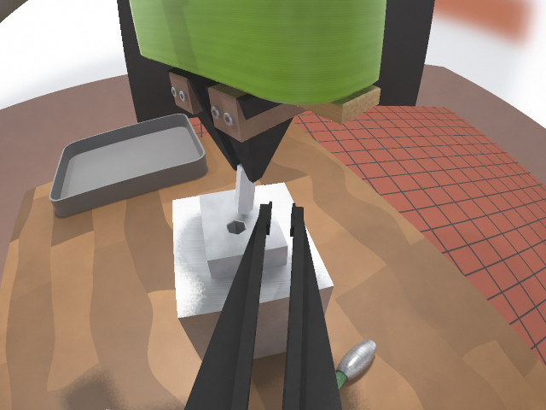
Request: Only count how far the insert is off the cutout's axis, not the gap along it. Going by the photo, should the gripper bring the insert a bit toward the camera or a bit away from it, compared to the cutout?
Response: A bit toward the camera, 10.1 mm.
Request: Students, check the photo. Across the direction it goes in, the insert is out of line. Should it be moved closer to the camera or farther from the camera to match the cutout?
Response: Closer
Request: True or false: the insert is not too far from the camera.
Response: False
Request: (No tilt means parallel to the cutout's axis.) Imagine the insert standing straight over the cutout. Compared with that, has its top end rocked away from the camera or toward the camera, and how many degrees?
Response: Toward the camera, 5 degrees.
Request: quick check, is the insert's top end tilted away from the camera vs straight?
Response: no
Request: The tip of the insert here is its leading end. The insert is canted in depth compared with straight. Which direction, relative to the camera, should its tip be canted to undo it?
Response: Toward the camera
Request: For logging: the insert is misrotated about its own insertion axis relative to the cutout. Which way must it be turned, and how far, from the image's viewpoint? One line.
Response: clockwise 11 degrees
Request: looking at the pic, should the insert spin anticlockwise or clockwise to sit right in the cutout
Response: clockwise
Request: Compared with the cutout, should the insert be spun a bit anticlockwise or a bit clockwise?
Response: clockwise
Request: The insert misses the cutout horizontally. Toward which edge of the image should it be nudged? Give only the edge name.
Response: left
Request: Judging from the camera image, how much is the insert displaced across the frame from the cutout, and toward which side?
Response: 4.8 mm toward the right
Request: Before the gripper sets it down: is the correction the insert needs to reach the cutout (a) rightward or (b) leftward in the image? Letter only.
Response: b
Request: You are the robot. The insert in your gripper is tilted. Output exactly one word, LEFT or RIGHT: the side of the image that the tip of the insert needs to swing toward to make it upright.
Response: RIGHT
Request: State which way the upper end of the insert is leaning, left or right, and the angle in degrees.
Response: Right, 7 degrees
